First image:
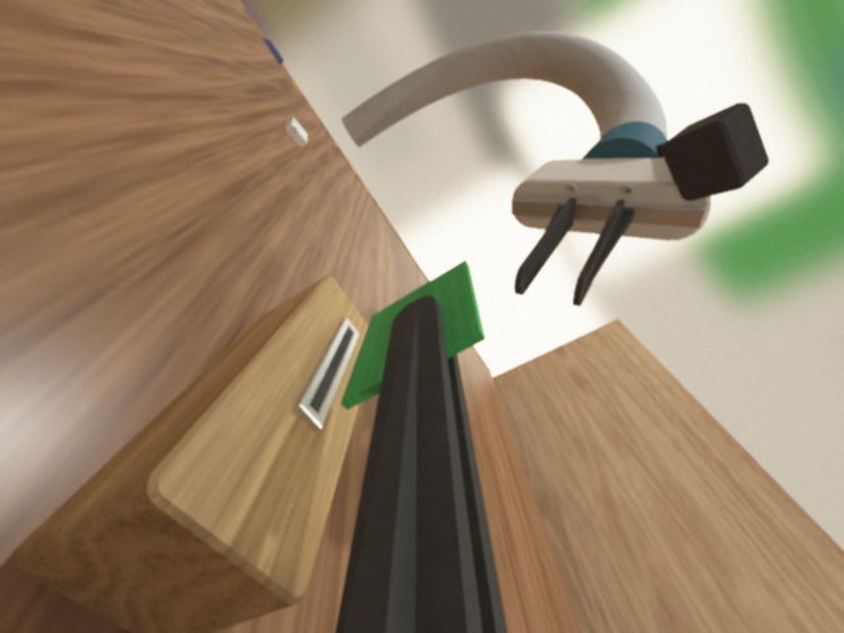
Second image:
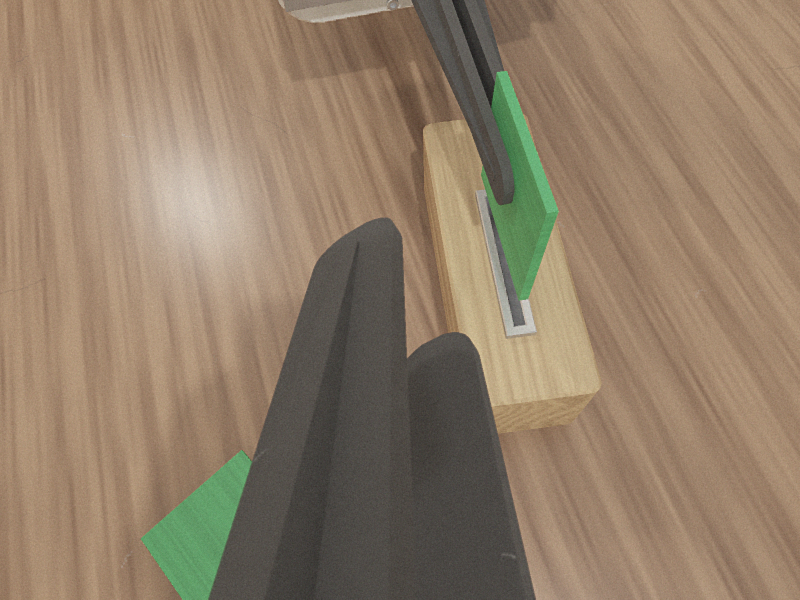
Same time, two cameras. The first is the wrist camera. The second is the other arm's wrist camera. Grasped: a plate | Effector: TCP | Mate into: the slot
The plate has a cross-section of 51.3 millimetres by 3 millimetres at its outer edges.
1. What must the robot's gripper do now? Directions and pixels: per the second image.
Swing the plate's back end 4 deg toward the camera, pivoting on its leading end. Roll it 3 deg clockwise, as seen from its back end. Move the plate 2.0 mm right and 2.0 mm toward the camera. Then push it straight in.
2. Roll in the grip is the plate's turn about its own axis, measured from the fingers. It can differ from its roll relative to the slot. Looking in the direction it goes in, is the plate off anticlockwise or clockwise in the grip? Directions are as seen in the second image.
clockwise
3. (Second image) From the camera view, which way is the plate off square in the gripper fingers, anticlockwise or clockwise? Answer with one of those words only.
clockwise
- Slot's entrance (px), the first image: (336, 361)
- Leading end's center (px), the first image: (361, 354)
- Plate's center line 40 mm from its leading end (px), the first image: (460, 298)
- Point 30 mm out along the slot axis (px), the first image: (406, 323)
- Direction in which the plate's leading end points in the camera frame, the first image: [-0.83, 0.47, 0.30]
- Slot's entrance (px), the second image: (504, 256)
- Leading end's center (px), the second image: (503, 233)
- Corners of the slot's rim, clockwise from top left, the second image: (485, 195), (495, 194), (525, 324), (514, 325)
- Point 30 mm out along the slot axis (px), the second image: (515, 206)
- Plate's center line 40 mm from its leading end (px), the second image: (522, 148)
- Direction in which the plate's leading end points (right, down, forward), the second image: [0.01, 0.49, 0.87]
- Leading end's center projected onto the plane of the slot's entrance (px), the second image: (499, 250)
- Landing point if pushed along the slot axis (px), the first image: (337, 367)
